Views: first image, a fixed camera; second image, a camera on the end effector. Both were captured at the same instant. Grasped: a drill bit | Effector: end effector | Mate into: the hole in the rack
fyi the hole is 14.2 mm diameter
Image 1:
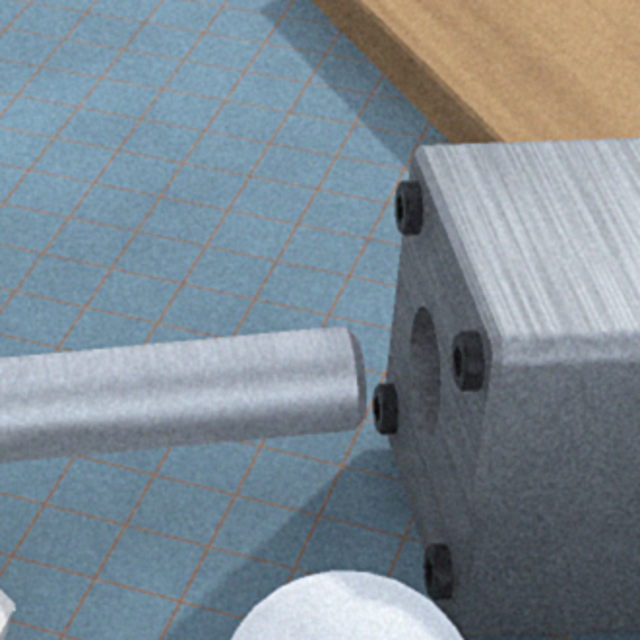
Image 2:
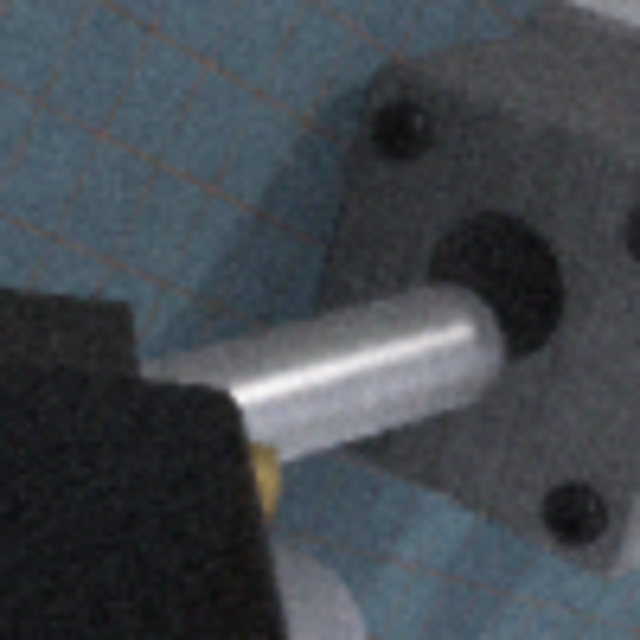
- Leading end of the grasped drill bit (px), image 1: [359, 377]
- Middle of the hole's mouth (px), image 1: [424, 373]
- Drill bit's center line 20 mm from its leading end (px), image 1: [166, 395]
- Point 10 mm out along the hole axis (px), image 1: [329, 376]
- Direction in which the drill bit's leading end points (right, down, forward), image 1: [0.99, -0.09, -0.04]
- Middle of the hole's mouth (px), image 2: [494, 286]
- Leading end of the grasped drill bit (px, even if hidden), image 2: [458, 341]
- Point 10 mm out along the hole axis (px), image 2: [432, 308]
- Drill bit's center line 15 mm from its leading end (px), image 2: [350, 373]
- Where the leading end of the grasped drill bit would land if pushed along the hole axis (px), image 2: [504, 324]
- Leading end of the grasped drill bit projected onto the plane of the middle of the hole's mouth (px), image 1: [432, 374]
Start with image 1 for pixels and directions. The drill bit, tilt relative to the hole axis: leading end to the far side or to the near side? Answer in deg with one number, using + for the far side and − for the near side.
-3
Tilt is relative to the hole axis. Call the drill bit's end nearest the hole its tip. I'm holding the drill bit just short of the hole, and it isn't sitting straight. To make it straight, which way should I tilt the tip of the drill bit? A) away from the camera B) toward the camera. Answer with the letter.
A
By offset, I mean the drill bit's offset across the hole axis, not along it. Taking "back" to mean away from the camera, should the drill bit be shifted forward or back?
back
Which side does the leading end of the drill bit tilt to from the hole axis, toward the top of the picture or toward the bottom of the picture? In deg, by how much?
3° up
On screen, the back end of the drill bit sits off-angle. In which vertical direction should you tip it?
Up
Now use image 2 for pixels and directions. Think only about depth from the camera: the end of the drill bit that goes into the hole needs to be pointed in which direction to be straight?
Away from the camera
